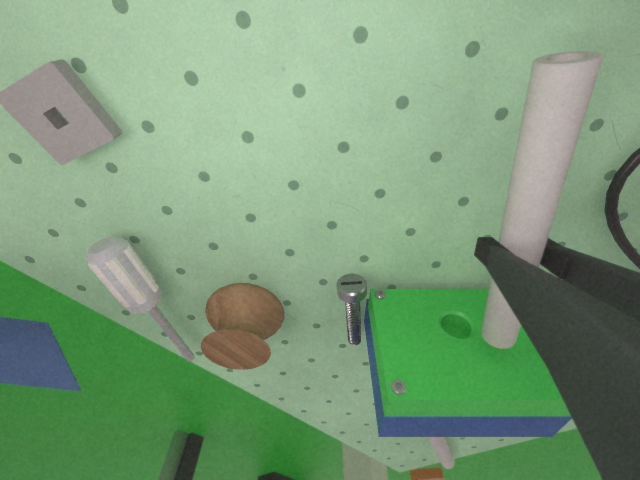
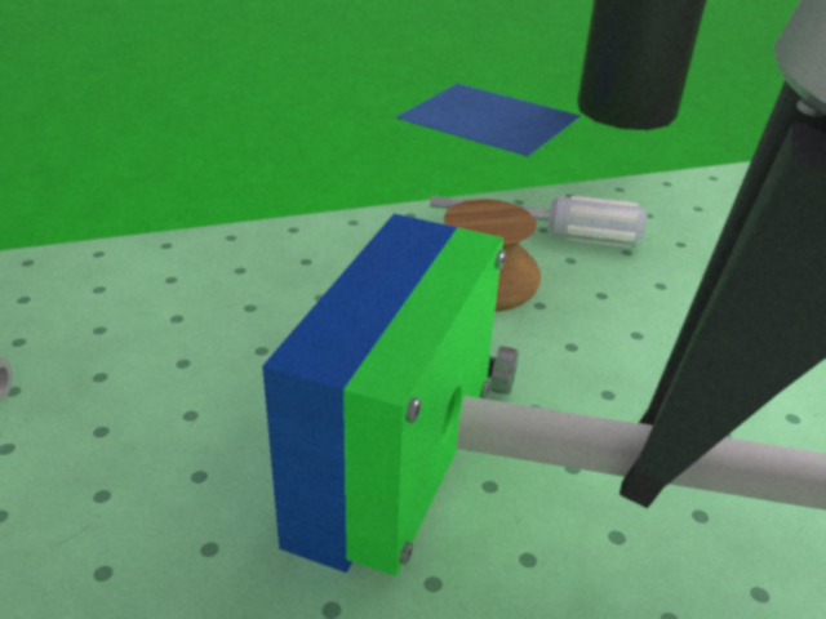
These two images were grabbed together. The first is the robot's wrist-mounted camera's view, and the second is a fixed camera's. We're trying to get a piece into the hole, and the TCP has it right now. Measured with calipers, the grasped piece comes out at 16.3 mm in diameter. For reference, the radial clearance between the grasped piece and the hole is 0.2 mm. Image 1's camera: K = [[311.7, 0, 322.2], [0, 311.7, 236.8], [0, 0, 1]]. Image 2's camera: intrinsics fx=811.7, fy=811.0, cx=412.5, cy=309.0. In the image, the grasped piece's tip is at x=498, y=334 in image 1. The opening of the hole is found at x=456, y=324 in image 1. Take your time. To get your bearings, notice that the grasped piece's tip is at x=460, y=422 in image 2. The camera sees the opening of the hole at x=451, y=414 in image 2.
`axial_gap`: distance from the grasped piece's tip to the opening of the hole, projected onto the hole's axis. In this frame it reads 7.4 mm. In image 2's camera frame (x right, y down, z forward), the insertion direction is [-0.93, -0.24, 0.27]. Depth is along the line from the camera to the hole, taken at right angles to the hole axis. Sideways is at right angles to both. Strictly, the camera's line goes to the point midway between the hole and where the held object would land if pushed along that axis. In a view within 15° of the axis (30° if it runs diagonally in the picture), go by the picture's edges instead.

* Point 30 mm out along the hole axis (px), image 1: x=471, y=287
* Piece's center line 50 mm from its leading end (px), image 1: x=515, y=264
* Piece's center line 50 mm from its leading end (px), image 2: x=627, y=449
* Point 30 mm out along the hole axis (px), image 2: x=540, y=439
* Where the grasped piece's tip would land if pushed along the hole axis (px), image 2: x=437, y=415
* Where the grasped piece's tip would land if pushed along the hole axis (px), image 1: x=493, y=343

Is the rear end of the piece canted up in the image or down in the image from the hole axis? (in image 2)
Up

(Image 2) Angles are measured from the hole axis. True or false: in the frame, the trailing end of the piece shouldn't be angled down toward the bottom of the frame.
False

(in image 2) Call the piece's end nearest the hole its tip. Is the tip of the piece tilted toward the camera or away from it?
toward

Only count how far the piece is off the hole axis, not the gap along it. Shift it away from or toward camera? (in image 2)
Away

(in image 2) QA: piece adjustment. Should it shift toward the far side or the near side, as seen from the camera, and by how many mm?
Far side, 20 mm

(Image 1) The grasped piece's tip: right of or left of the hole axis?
Right

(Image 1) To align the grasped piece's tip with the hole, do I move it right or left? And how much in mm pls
Left, 20 mm
